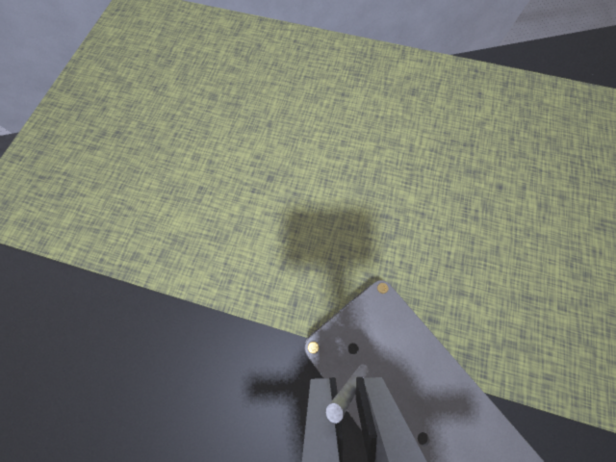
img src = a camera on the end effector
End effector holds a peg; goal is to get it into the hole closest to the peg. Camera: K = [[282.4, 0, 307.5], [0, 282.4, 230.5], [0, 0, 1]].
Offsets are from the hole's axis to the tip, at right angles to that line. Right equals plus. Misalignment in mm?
1.8 mm
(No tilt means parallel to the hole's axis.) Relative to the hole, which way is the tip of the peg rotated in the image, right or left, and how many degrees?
Right, 17.0 degrees
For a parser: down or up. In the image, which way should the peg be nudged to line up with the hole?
up
